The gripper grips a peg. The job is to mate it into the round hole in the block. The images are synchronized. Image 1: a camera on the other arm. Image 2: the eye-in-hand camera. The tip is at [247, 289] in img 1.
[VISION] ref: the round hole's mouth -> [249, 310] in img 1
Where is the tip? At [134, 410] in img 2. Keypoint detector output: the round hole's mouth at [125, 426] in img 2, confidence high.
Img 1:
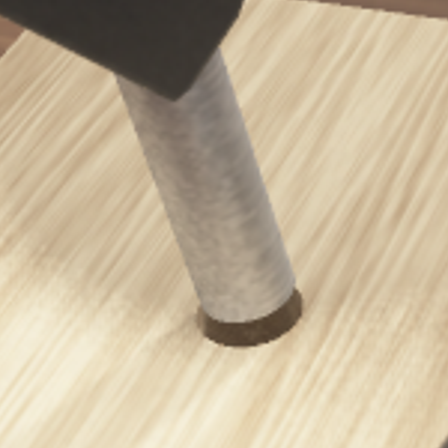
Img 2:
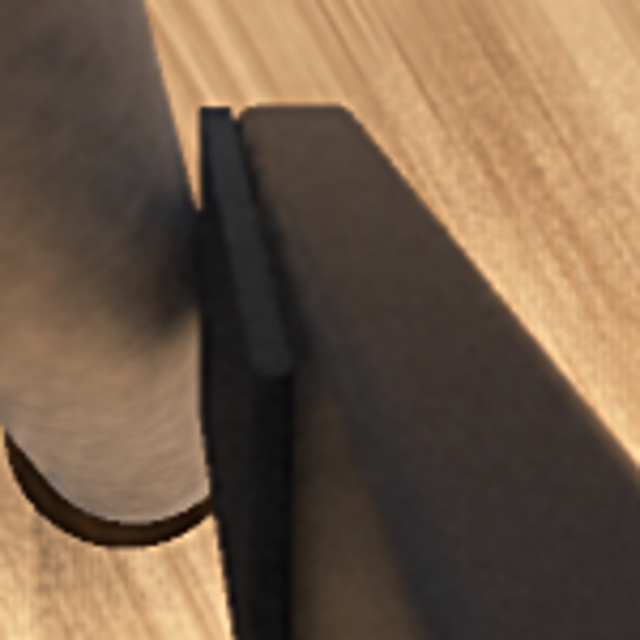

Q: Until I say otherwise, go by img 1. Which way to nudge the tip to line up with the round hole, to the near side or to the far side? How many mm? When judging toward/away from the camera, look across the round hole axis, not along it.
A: 0.3 mm to the far side
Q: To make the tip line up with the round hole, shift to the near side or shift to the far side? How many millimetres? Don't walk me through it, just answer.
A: 0.3 mm to the far side
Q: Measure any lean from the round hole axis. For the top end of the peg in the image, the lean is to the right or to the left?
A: left
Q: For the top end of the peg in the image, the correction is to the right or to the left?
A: right
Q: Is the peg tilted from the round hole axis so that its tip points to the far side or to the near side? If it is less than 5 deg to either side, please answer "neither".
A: neither
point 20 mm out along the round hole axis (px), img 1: [216, 163]
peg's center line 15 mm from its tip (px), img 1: [208, 178]
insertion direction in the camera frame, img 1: [0.02, 0.73, 0.69]
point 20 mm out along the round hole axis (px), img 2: [122, 323]
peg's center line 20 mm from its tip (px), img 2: [94, 332]
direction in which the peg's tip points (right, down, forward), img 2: [0.12, 0.30, 0.95]
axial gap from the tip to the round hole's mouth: 3.3 mm
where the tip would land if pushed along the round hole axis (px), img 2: [134, 425]
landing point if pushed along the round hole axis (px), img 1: [252, 312]
